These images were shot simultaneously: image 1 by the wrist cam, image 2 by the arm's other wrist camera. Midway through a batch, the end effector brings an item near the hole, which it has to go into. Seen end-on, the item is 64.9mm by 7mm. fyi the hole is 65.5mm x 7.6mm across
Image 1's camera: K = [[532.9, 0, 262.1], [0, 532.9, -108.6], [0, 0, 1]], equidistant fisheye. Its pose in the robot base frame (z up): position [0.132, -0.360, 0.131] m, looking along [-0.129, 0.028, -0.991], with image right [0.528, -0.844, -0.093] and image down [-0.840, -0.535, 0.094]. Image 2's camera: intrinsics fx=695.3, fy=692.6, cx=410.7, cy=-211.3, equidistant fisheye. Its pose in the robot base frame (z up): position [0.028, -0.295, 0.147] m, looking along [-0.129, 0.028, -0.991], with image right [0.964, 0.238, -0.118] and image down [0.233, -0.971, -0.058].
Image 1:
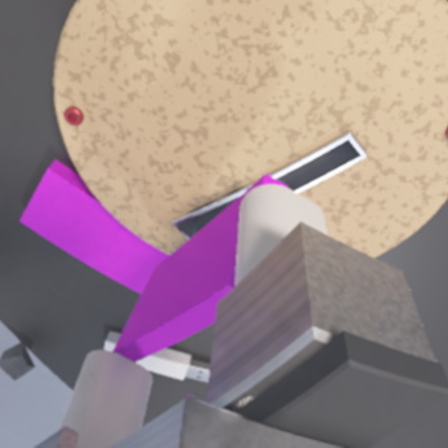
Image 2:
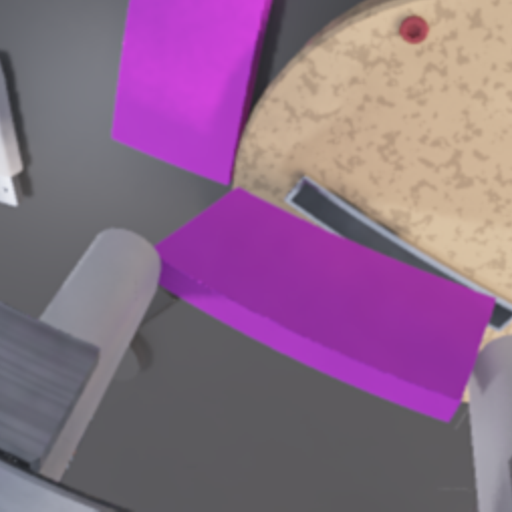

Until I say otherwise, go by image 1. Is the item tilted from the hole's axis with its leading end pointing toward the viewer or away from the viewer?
toward

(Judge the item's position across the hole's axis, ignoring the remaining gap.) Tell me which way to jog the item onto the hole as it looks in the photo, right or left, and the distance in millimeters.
Right, 12 millimeters

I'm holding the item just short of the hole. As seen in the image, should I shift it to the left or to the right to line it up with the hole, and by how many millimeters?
To the right, 12 mm

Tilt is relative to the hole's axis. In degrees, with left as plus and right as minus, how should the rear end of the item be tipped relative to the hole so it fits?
-5°

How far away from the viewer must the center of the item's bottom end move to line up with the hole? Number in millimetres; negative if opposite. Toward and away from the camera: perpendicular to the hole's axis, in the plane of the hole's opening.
-7

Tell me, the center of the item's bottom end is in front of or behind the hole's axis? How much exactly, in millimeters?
behind, 7 mm

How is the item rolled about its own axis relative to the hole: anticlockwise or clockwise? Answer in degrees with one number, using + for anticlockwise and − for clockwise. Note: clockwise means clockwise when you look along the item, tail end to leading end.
19

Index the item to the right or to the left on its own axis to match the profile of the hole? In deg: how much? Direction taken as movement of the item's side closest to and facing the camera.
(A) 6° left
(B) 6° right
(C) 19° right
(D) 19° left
C

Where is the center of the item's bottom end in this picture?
[213, 233]

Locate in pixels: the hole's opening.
[263, 195]

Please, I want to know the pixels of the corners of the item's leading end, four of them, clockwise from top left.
[155, 266], [266, 172], [287, 186], [173, 276]

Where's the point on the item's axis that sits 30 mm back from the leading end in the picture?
[181, 311]

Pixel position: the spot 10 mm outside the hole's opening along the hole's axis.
[260, 215]

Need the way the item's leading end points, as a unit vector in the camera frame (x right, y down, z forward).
[0.21, -0.21, 0.96]

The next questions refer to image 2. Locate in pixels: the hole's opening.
[405, 262]

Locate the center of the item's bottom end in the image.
[357, 256]

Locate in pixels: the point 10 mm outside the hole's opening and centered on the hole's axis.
[399, 285]

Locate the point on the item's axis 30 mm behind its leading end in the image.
[305, 324]

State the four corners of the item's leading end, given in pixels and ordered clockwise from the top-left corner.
[238, 185], [496, 297], [485, 318], [232, 207]

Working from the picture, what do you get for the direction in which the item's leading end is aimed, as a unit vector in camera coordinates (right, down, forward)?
[0.27, 0.13, 0.96]

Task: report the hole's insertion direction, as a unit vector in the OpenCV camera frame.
[0.12, 0.06, 0.99]

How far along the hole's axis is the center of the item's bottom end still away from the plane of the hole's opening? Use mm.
14 mm

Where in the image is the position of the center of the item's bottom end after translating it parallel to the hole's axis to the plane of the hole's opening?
[368, 225]

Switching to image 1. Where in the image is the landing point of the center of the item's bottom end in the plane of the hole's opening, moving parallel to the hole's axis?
[221, 204]

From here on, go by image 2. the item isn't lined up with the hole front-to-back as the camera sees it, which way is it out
forward, toward the camera
